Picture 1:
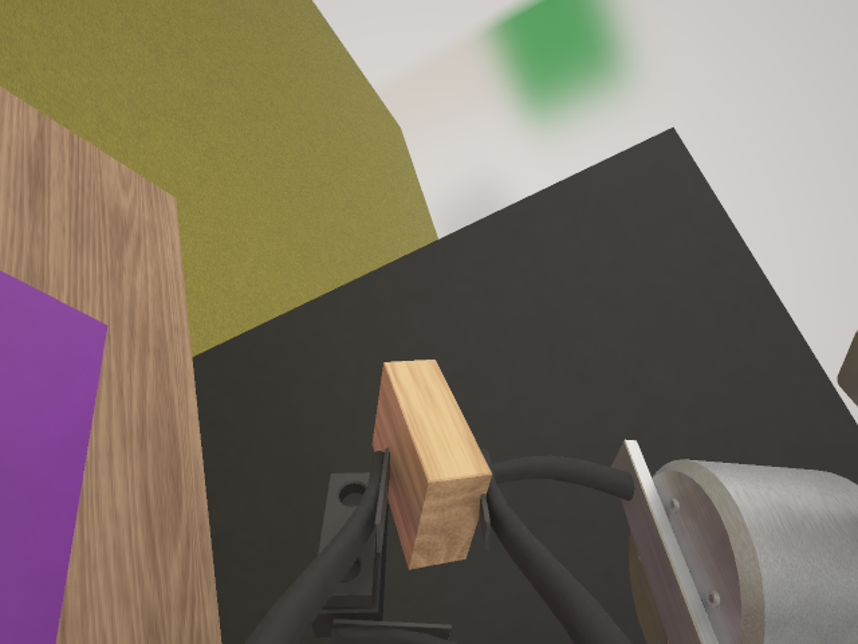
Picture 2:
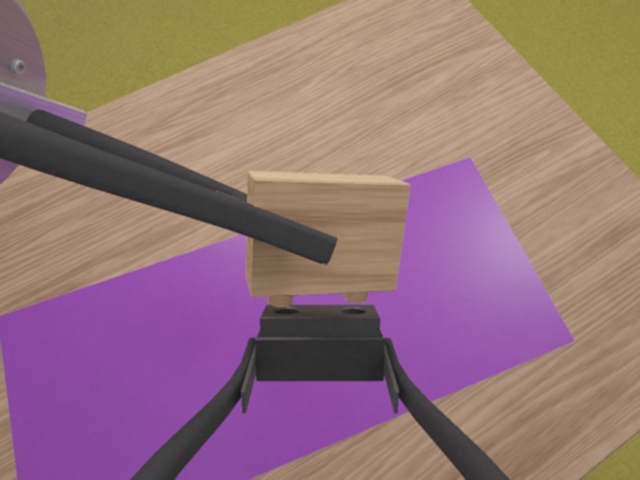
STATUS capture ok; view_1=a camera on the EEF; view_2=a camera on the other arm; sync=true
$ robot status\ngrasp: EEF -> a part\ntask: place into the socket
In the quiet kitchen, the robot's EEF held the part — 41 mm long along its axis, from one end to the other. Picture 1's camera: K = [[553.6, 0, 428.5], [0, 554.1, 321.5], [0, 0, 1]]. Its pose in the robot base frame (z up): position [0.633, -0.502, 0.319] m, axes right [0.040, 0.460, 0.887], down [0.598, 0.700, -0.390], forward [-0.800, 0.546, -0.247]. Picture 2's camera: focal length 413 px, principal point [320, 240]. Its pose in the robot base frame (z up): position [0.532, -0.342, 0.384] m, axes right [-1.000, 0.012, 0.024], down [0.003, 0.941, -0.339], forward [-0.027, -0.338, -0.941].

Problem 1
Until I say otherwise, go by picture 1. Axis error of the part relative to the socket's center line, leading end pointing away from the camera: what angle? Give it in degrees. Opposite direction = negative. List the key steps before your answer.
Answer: Leading end at [411, 510]
30 mm back along its center line: [426, 440]
If it were straight, that would be at [408, 445]
The difference has a component of 3.8 px away from the camera
At about 2.76 px/mm, that's 3.8 / 2.76 = 1.4 mm
Its tail end leans asin(1.4 / 30) = 3° that way, so its leading end points toward the camera
Final answer: -3

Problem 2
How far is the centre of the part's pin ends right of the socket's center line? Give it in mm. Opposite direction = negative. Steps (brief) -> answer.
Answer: Leading end at [411, 510], socket at [348, 527]
Gap along the axis ≈ 9.3 mm
Pushed straight in, it lands at [412, 527]
Its miss has a component of 63.6 px right
Scale that way ≈ 3.13 px/mm
Offset = 63.6 / 3.13 = 20.3 mm
Final answer: 20.3

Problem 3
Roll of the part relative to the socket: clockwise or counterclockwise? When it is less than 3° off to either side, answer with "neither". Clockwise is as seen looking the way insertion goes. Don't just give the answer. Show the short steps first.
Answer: Across its leading end, its midline runs from [399, 511] to [423, 508]
Matched to the socket, that would run from [399, 508] to [424, 511]
So it's rolled about 16° counterclockwise
Final answer: Counterclockwise

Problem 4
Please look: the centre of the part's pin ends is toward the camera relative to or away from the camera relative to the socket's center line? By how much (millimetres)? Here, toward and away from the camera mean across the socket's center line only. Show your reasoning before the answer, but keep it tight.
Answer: Picture 1: leading end at [411, 510], socket at [348, 527]
Picture 2: leading end at [318, 300], socket at [319, 310]
Let g be the gap along the axis, d the offset away from picture 1's camera, and s the offset to the right in picture 1
s ≈ 20.3 mm
In picture 1 it looks 0.5 mm out along the axis: 0.56 g + 0.83 d - 0.08 s = 0.5
In picture 2 it looks 3.1 mm out along the axis: 0.96 g + 0.05 d - 0.28 s = 3.1
Solving: g = 9.3 mm, d = -3.7 mm
Final answer: Toward, 3.7 mm

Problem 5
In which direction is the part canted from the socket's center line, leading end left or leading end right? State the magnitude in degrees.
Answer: Left, 11°

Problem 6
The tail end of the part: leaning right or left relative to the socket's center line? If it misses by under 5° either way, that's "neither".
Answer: Right

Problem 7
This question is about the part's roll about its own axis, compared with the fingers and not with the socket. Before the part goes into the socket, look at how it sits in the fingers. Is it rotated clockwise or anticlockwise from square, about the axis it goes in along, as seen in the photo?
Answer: It's rotated anticlockwise from square.
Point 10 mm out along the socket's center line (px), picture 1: [345, 508]
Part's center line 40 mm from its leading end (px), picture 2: [328, 180]
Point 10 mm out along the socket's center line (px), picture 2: [319, 284]
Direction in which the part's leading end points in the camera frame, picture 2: [-0.07, 0.96, 0.29]
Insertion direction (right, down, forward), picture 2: [0.00, 0.99, 0.12]
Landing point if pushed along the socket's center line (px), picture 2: [318, 328]
